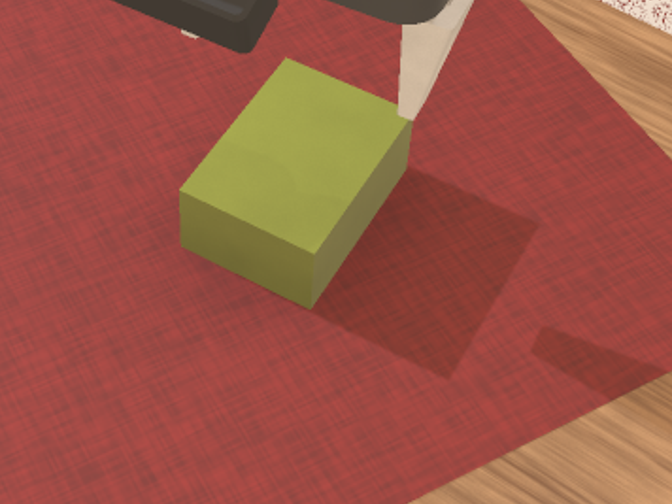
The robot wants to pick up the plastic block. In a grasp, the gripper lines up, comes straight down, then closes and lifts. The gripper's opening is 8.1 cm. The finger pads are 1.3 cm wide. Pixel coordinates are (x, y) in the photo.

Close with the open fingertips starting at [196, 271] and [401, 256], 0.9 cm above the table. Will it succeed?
No
